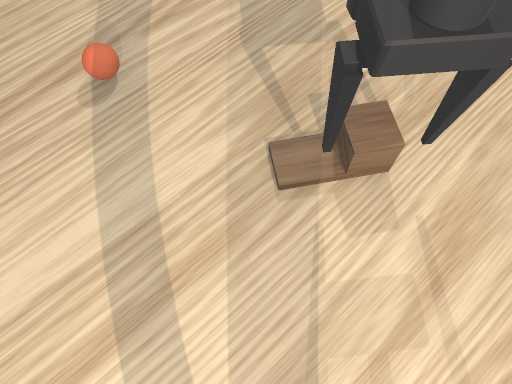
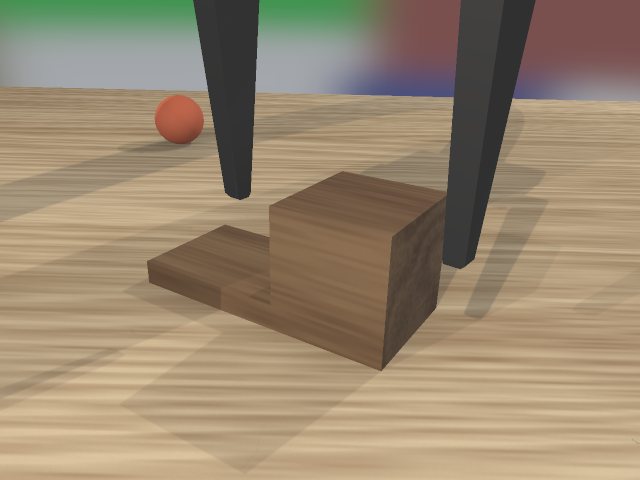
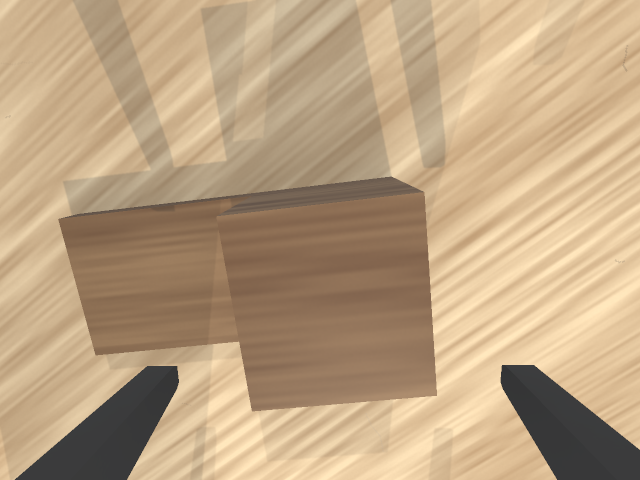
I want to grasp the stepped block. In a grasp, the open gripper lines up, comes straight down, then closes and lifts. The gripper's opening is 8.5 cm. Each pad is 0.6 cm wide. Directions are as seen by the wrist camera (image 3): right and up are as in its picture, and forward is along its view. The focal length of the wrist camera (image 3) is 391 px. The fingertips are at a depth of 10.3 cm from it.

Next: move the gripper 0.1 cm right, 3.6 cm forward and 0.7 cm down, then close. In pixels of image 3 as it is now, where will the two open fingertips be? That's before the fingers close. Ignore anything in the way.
(217, 359) and (456, 358)

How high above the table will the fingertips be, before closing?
1.3 cm

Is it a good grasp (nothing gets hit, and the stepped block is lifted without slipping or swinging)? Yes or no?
No

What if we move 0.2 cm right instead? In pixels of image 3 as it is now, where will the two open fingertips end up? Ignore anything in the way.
(186, 373) and (510, 373)
